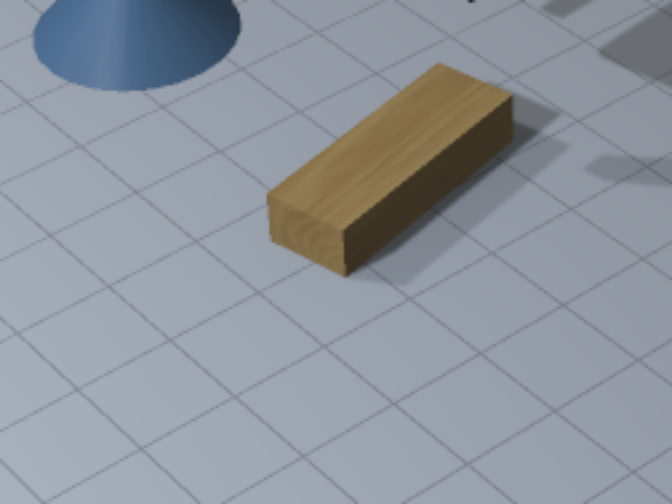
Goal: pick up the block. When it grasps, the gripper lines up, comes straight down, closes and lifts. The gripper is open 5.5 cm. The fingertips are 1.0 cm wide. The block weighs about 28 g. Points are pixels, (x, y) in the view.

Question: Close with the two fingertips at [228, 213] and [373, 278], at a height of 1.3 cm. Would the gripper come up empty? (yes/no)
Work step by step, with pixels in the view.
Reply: Way in: clear.
Between the pads: nothing. They close 0.3 cm to the side of it.
Answer: yes
